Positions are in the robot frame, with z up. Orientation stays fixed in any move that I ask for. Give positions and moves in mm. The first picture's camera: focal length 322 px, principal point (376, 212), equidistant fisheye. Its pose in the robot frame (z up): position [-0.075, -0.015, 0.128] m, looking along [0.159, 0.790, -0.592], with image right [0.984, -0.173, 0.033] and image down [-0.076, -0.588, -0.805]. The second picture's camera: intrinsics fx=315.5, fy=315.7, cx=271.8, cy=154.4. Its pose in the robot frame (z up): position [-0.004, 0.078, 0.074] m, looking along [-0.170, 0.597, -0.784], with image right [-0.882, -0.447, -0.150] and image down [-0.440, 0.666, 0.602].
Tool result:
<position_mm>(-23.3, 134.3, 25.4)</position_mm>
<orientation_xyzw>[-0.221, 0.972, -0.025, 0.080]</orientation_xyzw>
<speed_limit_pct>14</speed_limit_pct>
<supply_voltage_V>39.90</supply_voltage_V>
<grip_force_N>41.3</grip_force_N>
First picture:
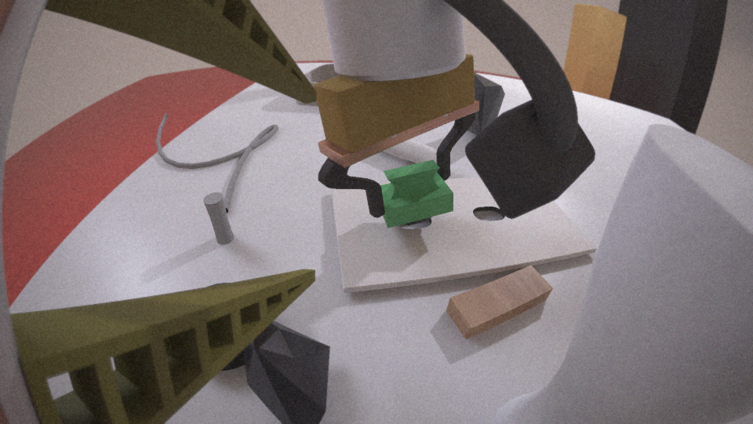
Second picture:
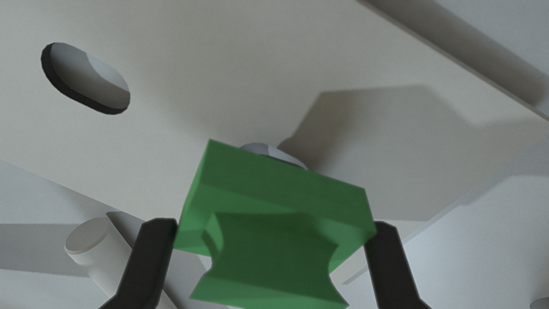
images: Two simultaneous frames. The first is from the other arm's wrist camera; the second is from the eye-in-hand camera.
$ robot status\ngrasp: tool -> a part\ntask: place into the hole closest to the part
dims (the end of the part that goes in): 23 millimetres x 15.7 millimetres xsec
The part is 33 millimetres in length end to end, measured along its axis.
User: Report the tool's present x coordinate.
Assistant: -23.3 mm
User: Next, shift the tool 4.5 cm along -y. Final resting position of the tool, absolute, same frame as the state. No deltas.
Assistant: (-23.3, 89.3, 25.4)
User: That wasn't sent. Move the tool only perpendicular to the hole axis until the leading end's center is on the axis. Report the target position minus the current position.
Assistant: (0.0, 2.2, 0.0)
